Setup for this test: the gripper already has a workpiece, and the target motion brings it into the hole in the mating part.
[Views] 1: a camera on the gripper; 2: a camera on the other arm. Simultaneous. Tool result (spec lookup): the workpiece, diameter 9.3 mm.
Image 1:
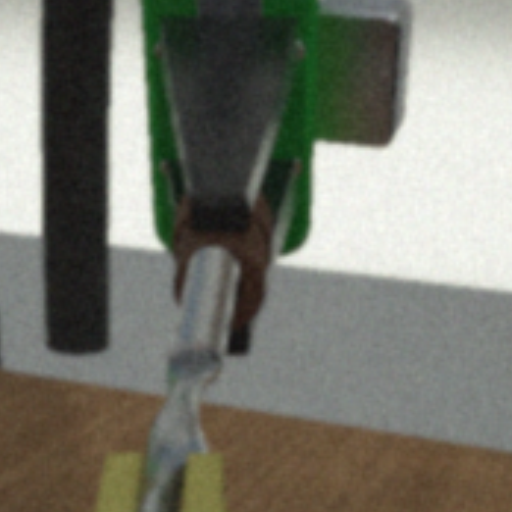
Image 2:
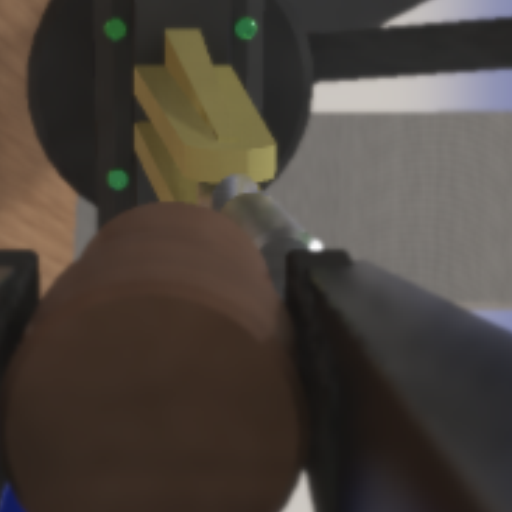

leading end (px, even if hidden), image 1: (214, 266)
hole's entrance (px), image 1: (219, 290)
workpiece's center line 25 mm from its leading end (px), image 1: (200, 335)
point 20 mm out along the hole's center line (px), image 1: (217, 334)
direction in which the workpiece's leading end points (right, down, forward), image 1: [0.07, -0.64, 0.77]
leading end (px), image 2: (284, 272)
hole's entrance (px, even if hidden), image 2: (171, 300)
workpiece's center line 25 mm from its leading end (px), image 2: (259, 238)
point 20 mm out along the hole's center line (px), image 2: (178, 254)
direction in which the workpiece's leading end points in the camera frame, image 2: [0.06, 0.21, -0.98]
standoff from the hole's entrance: 0.0139 m
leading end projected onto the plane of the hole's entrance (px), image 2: (290, 306)
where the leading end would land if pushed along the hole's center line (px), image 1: (216, 238)
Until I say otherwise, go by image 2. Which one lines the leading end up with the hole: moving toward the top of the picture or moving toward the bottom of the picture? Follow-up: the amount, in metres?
up, 0.0005 m
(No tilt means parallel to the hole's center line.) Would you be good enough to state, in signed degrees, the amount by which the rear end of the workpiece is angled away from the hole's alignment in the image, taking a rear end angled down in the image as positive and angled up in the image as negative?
+4°
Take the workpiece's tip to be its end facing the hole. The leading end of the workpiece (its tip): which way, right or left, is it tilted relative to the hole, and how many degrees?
Right, 5°
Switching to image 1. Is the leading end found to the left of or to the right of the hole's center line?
left
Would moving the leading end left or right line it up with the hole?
right
